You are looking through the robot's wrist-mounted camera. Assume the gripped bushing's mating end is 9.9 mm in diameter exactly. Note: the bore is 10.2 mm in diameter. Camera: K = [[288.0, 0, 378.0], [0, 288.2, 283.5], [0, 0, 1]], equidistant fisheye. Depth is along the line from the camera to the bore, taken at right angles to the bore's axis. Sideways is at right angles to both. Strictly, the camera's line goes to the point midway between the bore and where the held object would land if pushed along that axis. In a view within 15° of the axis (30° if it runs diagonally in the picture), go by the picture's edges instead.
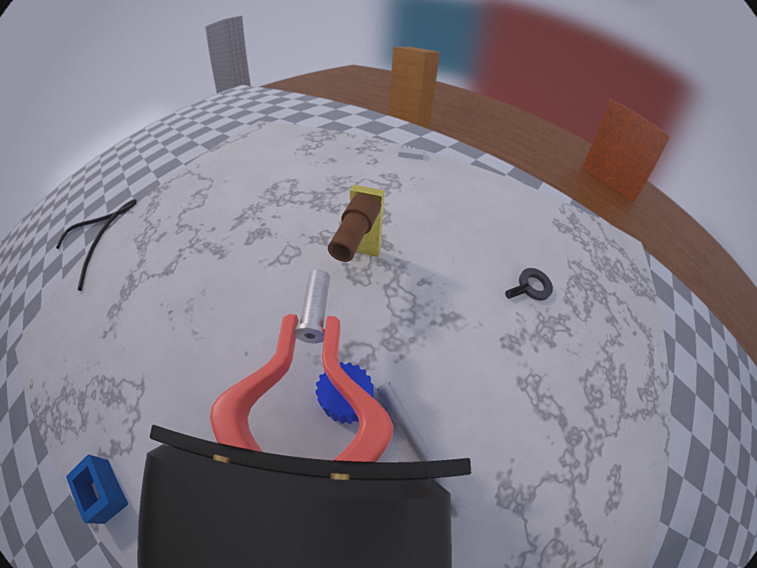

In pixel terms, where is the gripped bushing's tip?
x=319, y=276
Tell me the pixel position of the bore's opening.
x=340, y=252
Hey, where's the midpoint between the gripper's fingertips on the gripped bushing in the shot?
x=312, y=318
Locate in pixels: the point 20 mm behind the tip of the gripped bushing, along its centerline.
x=313, y=312
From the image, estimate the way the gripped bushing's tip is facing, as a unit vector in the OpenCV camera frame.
[0.01, -0.78, 0.62]
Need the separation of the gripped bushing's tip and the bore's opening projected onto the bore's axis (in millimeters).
16
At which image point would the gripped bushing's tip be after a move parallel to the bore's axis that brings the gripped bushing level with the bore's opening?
x=332, y=251
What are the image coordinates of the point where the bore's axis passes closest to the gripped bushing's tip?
x=327, y=276
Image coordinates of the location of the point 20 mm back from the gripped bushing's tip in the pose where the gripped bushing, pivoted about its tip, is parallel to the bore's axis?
x=301, y=311
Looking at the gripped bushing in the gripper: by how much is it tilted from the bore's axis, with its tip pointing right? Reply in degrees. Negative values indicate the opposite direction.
-14
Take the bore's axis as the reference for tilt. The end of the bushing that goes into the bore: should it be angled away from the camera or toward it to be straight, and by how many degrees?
Toward the camera, 7°
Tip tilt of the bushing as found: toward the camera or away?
As found, the tip is tilted 7° away from the camera.
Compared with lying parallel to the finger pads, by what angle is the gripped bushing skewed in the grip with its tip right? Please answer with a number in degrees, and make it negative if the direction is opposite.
0
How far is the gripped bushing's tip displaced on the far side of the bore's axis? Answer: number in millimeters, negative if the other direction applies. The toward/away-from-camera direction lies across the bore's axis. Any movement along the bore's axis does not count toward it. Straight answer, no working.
+3
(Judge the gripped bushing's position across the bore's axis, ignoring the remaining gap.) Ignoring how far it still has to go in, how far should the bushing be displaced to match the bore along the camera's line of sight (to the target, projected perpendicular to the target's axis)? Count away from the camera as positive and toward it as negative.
-3 mm
